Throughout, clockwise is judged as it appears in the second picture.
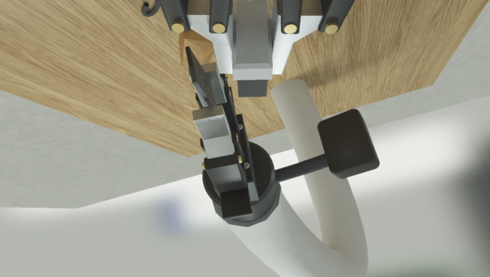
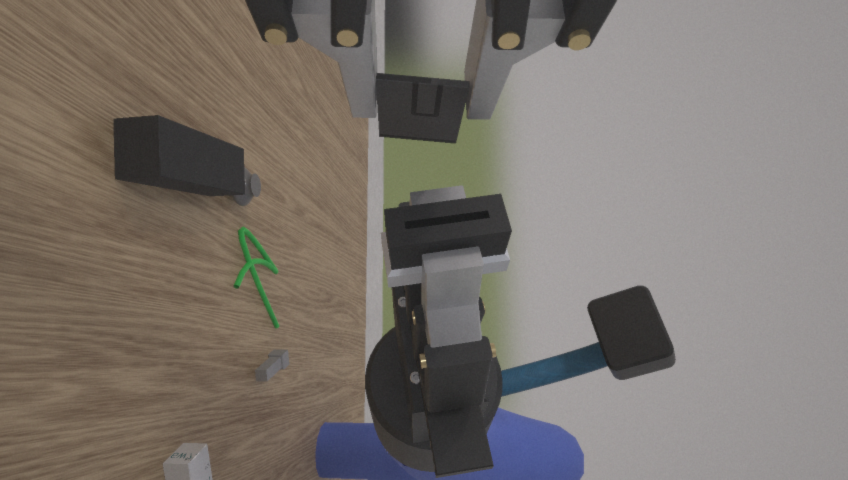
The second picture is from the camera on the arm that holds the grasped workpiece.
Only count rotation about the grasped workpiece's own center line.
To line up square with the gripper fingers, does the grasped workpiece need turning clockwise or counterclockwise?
counterclockwise

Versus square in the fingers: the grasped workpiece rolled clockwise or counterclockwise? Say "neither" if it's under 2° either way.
clockwise

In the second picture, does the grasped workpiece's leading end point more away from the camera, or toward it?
away
